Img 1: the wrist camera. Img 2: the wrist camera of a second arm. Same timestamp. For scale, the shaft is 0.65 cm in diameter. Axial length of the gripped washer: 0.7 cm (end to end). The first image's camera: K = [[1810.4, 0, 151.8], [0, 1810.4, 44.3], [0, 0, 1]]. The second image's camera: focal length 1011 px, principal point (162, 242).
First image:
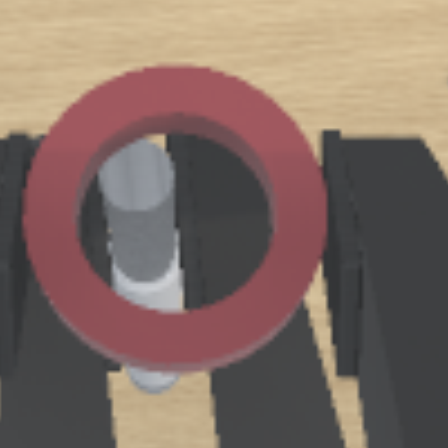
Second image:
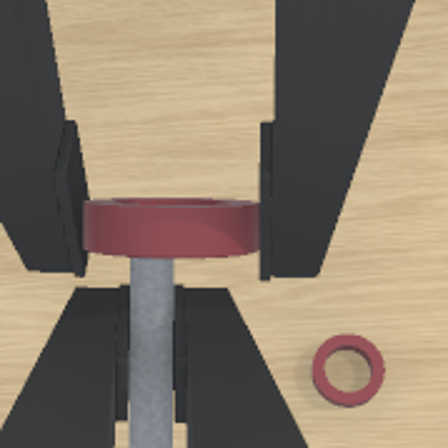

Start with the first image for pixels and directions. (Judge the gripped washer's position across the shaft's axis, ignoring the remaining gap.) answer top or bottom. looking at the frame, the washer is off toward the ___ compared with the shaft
bottom
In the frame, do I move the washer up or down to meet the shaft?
up
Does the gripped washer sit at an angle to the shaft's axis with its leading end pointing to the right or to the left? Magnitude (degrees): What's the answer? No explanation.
0 degrees
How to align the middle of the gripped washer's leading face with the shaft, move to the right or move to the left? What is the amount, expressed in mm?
left, 3.3 mm
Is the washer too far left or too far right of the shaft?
right
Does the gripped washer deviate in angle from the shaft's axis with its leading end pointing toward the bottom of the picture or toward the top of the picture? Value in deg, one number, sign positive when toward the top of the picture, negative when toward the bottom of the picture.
0
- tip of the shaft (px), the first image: (136, 174)
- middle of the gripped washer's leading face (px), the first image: (175, 226)
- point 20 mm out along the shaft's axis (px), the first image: (130, 115)
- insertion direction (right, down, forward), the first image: [0.01, 0.29, 0.96]
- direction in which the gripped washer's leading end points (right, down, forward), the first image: [0.01, 0.29, 0.96]
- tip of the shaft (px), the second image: (151, 256)
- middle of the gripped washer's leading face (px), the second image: (171, 249)
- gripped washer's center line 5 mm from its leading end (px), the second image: (171, 214)
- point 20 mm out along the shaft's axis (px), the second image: (152, 119)
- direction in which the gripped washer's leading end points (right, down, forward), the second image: [-0.01, 1.00, 0.10]
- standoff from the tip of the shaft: 1.6 mm
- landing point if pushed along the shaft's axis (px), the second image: (171, 260)
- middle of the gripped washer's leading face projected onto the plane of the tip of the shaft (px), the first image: (175, 230)
